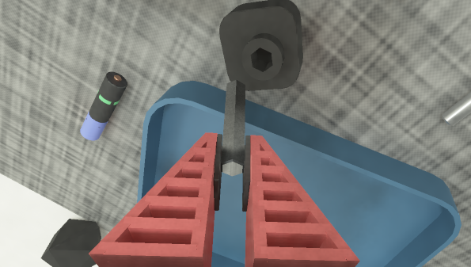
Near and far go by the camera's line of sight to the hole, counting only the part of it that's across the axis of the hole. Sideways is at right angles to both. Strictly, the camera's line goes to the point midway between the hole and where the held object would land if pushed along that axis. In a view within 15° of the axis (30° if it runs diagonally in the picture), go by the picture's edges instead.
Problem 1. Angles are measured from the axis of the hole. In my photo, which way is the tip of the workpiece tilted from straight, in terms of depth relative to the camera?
Toward the camera

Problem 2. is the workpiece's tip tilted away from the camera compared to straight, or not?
no

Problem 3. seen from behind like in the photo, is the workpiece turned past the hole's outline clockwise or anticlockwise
clockwise

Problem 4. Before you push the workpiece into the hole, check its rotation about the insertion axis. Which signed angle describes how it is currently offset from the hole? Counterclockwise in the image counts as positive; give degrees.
-15°

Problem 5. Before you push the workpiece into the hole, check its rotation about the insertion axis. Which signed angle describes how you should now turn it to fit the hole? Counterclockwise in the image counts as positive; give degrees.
+15°

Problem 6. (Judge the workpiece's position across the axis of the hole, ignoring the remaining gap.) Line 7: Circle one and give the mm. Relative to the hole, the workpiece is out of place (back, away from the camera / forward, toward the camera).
Back, away from the camera, 14.0 mm

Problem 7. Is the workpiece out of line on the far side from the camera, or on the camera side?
On the far side from the camera, 14.0 mm.

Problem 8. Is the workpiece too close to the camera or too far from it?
Too far

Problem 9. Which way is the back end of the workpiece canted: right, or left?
It's canted right.

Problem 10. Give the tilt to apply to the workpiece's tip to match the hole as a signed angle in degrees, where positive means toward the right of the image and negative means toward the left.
+17°

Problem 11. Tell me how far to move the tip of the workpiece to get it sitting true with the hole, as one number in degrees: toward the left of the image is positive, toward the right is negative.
-17°

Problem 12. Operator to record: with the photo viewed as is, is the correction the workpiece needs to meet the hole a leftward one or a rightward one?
Rightward

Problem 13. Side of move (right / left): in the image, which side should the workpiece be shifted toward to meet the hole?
Right

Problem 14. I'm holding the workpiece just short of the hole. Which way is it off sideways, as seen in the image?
Left.
